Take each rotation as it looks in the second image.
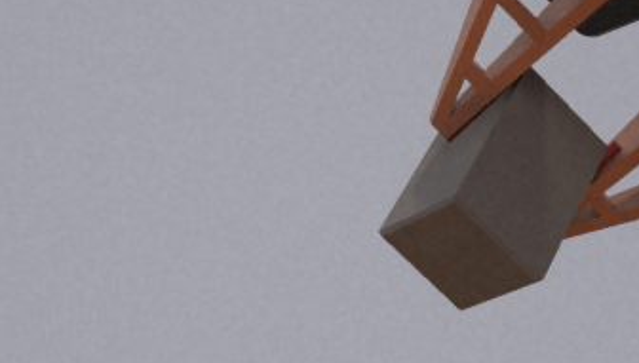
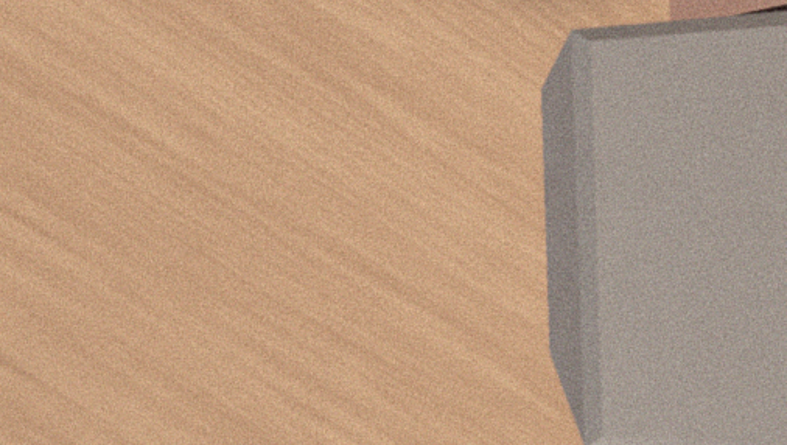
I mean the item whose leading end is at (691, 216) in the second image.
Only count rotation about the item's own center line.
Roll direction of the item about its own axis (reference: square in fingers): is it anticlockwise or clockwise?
anticlockwise
